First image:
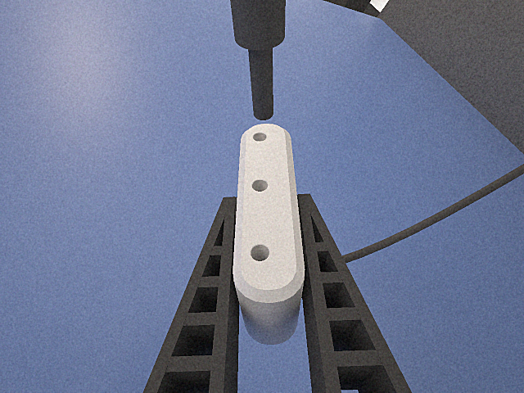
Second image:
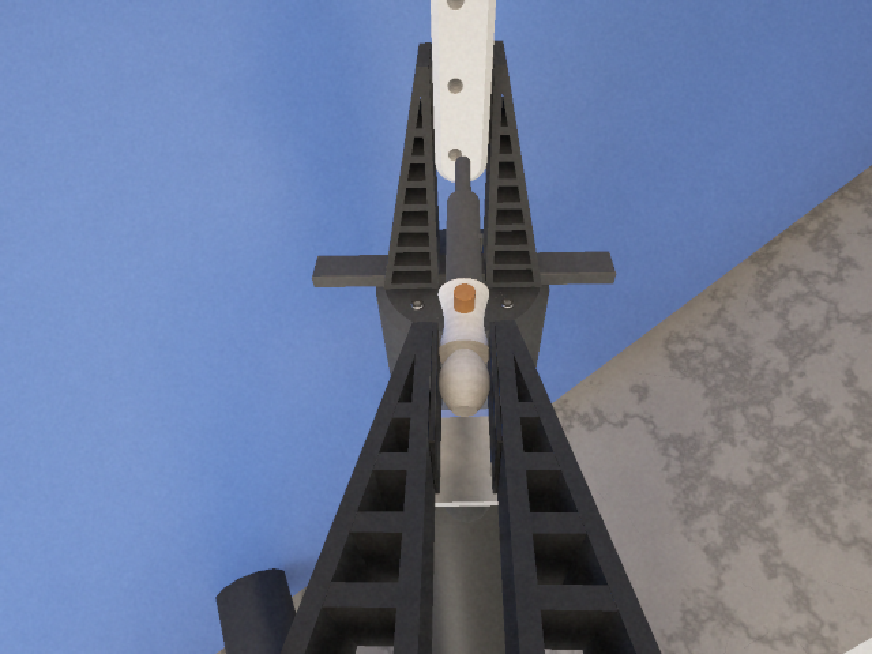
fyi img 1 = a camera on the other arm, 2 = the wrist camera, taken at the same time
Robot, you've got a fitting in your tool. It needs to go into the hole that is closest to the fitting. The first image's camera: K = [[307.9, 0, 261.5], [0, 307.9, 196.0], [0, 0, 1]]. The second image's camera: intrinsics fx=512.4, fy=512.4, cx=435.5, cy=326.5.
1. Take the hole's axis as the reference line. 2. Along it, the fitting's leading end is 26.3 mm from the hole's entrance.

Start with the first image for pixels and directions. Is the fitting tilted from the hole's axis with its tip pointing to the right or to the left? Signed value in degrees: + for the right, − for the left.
0

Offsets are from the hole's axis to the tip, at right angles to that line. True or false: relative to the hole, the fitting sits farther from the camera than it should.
False

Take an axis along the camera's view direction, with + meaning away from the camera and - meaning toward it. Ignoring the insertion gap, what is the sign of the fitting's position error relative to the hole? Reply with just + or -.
-

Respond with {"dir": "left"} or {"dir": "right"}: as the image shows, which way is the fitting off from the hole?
{"dir": "right"}

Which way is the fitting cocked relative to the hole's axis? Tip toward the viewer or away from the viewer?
Away

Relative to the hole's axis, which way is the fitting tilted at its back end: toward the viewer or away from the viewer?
Toward

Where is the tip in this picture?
[263, 114]

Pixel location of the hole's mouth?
[259, 185]

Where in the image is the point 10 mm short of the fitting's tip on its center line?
[261, 63]

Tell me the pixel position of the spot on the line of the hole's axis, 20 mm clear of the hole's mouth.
[255, 121]

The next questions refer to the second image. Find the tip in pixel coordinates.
[462, 162]

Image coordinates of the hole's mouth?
[455, 86]

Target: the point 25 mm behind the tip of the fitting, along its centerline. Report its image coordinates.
[463, 236]

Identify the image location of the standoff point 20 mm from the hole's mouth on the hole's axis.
[455, 123]

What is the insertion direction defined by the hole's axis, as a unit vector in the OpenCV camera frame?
[0.02, -0.75, 0.66]

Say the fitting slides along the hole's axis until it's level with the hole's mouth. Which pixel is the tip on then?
[461, 110]

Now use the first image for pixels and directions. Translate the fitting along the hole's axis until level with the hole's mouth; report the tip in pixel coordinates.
[267, 204]
